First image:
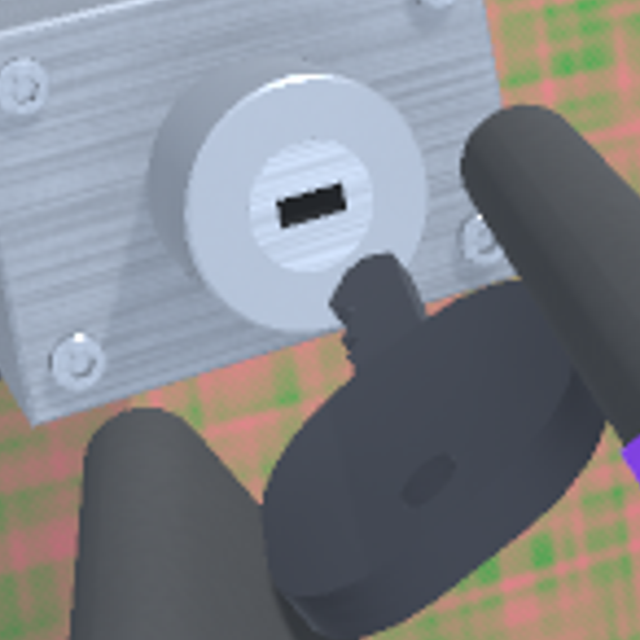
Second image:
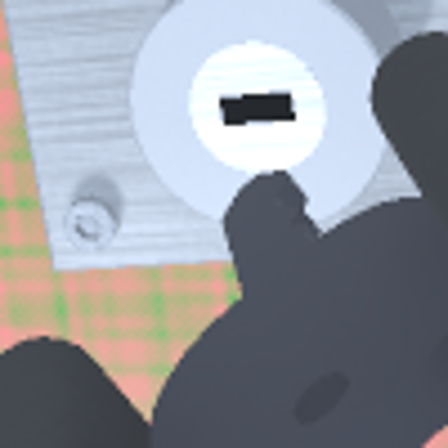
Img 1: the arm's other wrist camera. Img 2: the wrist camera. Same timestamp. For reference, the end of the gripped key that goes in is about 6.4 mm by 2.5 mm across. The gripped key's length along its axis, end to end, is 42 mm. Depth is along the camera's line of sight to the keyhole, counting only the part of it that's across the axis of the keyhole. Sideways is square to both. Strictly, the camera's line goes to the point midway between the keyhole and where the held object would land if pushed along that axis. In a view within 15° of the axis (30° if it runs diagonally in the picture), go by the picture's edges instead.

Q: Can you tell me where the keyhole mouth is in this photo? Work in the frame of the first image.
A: (311, 205)

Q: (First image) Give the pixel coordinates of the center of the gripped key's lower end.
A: (364, 275)

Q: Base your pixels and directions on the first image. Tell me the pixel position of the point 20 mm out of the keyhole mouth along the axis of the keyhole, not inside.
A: (402, 261)

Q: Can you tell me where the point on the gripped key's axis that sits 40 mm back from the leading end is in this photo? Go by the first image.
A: (454, 523)

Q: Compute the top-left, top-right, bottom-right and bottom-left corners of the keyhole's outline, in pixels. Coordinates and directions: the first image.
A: (275, 200), (341, 181), (347, 210), (281, 229)

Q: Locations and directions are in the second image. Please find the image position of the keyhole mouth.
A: (257, 108)

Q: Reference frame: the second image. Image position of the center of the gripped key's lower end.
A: (259, 192)

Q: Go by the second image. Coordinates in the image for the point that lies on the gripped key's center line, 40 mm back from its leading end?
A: (346, 441)

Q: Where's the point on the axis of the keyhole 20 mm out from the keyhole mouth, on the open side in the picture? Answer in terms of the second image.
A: (216, 196)

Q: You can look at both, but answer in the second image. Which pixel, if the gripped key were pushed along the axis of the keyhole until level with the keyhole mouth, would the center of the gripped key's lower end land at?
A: (294, 103)

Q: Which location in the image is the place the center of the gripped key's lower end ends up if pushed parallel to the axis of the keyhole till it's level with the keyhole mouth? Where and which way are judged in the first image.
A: (277, 216)

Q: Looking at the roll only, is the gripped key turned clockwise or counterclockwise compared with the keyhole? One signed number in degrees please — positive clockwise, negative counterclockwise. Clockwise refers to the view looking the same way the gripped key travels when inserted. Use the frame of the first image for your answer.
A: -28.8

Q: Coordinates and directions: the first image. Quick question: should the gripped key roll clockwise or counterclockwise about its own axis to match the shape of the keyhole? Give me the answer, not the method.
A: Clockwise

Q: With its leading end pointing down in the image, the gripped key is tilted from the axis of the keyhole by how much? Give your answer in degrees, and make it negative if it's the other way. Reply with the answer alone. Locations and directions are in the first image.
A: -4.2

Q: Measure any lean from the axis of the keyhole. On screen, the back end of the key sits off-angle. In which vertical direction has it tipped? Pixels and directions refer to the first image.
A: Down

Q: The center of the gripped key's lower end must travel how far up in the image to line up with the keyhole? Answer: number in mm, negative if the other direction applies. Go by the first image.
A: +0.8

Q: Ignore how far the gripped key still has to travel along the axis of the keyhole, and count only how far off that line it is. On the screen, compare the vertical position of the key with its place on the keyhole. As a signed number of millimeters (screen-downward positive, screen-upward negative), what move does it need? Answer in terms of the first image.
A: -0.8 mm

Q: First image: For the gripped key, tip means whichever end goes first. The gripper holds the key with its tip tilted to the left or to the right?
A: The tip is tilted to the right.

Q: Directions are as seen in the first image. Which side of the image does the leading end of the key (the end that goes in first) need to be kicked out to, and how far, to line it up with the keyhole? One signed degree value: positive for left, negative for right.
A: 15.9°
